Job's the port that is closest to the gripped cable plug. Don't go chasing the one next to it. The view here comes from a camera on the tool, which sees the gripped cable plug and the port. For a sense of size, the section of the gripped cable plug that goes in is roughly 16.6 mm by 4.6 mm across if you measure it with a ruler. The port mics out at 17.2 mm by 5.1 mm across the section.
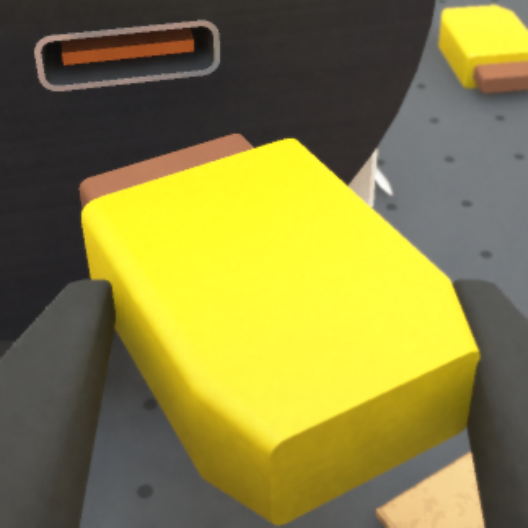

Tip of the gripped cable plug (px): [164, 173]
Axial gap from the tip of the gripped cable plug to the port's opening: 12 mm
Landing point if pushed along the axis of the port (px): [151, 105]
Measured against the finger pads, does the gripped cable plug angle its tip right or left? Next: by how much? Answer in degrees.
Left, 30°
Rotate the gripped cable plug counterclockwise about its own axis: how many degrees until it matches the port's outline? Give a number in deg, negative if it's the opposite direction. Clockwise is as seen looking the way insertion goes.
0
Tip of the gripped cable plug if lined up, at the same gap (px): [141, 121]
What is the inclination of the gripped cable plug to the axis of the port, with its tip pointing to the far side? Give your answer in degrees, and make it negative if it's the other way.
1
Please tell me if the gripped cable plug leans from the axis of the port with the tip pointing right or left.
Left
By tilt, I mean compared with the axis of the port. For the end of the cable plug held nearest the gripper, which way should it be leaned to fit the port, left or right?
left
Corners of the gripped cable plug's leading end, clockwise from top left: [76, 179], [241, 129], [243, 168], [83, 220]
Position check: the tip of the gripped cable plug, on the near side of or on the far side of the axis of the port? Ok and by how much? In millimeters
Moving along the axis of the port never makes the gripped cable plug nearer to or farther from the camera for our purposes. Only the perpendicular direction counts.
Far side, 6 mm
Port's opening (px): [129, 55]
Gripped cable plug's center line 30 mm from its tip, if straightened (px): [216, 431]
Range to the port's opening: 9.3 cm
